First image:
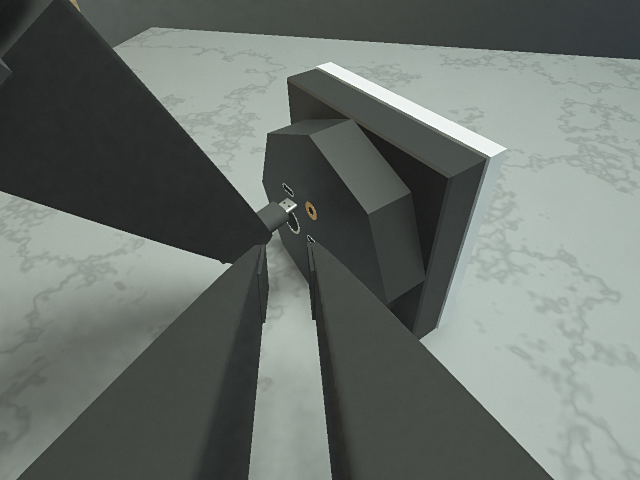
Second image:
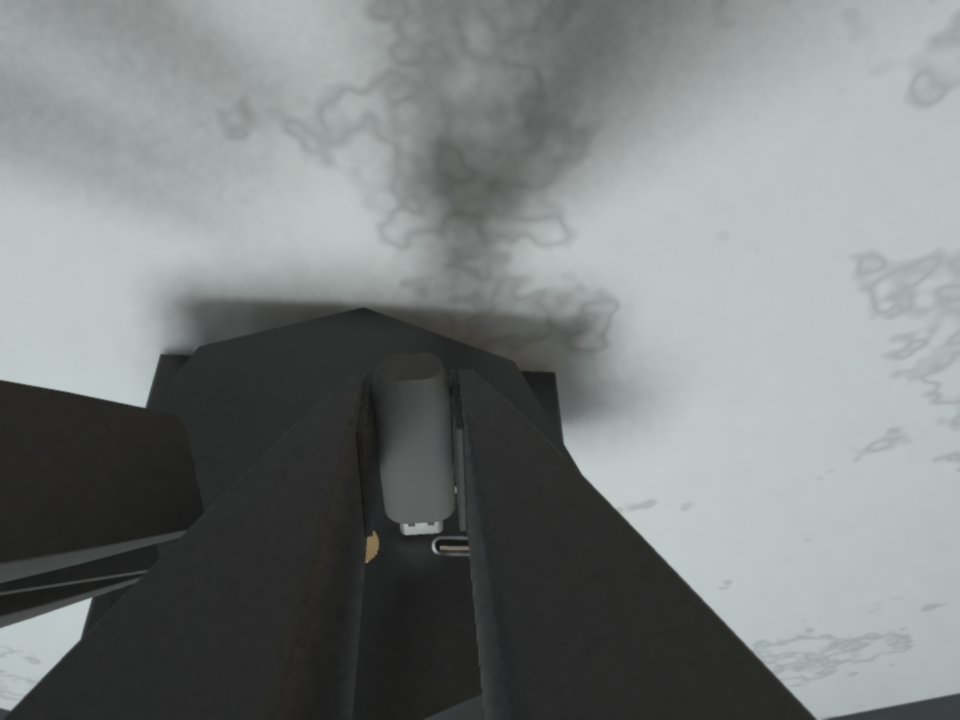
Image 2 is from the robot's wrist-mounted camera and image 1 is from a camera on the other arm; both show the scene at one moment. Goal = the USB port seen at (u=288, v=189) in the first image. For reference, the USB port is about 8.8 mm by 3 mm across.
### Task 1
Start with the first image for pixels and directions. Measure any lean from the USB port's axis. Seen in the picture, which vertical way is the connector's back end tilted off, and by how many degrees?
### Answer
Down, 10°
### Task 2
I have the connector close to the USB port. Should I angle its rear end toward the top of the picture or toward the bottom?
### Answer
Top
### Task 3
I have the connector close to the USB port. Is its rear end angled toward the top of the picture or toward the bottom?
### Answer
Bottom
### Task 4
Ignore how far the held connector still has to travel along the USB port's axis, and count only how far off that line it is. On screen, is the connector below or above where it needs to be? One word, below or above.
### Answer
below
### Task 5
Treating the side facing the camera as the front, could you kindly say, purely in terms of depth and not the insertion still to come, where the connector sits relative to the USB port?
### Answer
In front of it
